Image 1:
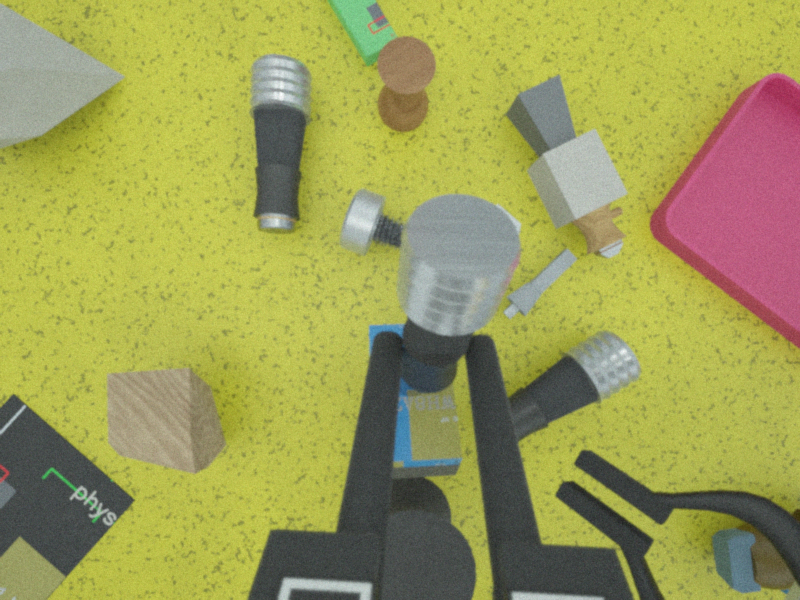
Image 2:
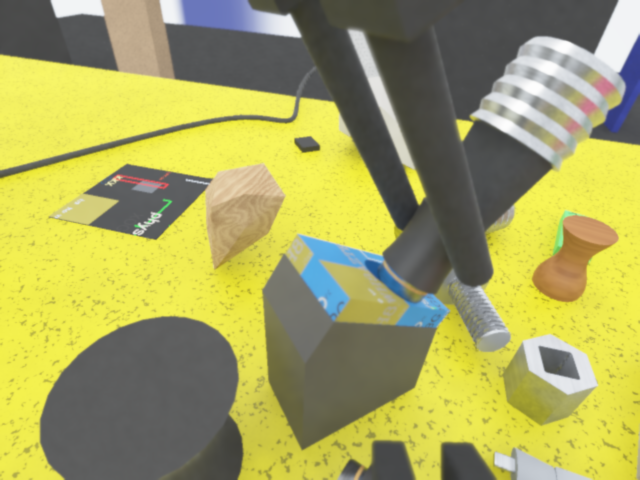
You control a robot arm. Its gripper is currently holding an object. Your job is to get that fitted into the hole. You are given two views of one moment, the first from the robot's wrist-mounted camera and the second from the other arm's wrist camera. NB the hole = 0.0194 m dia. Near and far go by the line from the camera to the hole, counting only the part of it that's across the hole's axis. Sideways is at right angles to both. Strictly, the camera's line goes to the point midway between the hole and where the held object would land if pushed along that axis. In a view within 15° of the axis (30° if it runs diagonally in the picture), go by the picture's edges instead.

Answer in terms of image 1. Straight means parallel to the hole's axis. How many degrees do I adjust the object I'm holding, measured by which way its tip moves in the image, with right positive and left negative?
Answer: 3°
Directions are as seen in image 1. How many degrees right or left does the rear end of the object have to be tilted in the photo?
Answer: 3° left.
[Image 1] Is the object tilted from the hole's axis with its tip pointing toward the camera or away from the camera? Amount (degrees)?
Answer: 0°
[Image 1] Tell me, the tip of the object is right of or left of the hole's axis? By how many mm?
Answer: 6 mm right
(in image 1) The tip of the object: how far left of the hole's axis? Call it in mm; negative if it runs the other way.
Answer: -6
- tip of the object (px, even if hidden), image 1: (425, 372)
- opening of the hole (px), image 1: (410, 372)
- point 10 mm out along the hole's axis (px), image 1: (411, 360)
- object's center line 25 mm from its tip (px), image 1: (434, 341)
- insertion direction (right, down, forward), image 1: [-0.01, 0.56, 0.83]
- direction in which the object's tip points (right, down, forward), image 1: [-0.06, 0.55, 0.83]
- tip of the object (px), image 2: (398, 285)
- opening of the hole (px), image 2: (387, 276)
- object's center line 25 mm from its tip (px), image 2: (445, 227)
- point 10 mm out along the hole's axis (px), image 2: (404, 253)
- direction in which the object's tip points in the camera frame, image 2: [-0.52, 0.78, 0.35]
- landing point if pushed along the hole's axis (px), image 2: (397, 286)
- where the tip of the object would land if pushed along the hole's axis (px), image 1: (425, 372)
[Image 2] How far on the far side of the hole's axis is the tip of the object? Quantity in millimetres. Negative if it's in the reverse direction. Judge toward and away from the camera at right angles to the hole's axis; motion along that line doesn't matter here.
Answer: -3
